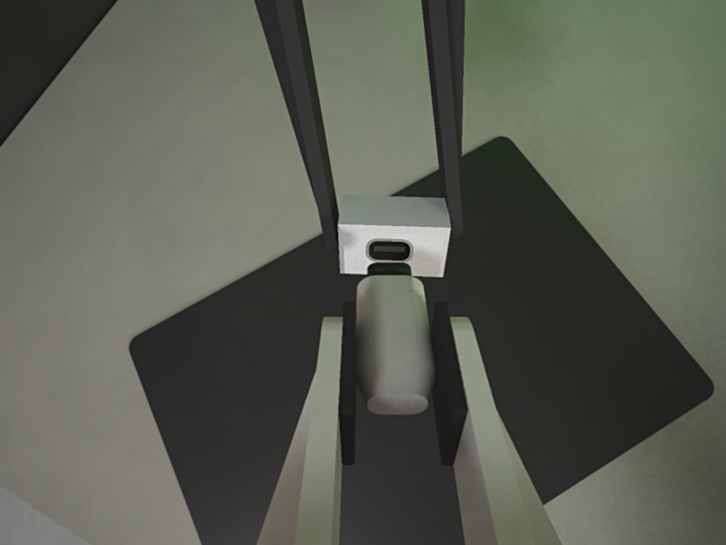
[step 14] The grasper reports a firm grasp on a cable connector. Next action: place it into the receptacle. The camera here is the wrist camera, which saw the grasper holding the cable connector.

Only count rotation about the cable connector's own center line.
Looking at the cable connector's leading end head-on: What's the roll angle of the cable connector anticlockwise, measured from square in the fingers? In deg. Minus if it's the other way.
0.0
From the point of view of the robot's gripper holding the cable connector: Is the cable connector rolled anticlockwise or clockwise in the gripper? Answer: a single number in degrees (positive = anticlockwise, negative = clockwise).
0.0
